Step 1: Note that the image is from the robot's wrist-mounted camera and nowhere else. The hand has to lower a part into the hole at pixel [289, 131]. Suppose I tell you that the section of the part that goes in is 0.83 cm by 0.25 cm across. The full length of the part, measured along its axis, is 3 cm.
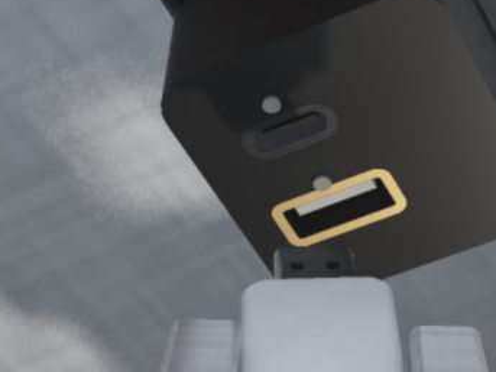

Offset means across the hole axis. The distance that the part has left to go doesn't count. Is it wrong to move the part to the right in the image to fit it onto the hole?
Yes

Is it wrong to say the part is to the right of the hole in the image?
No

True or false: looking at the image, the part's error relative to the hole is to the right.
True

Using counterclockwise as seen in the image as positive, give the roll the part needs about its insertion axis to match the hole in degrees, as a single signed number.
27

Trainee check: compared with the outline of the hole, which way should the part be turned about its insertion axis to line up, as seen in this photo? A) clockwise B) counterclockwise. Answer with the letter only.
B

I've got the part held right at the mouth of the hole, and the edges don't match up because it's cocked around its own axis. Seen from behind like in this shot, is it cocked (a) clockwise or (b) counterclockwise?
a

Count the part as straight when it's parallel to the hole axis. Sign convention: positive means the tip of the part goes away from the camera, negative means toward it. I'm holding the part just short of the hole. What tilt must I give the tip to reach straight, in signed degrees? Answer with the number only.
-7

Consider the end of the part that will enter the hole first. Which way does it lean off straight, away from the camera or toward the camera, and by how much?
Away from the camera, 7°

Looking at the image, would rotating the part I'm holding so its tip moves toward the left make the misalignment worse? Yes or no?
Yes

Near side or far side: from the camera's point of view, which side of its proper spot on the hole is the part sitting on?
Far side
